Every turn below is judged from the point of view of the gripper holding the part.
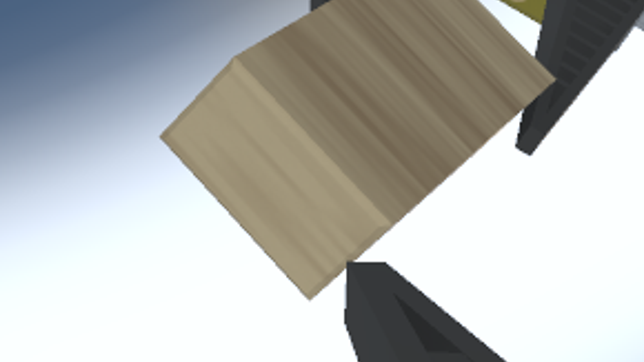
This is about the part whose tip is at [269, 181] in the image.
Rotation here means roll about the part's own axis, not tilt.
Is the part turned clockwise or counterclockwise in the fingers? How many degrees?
Counterclockwise, 11°

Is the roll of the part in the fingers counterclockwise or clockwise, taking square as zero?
Counterclockwise
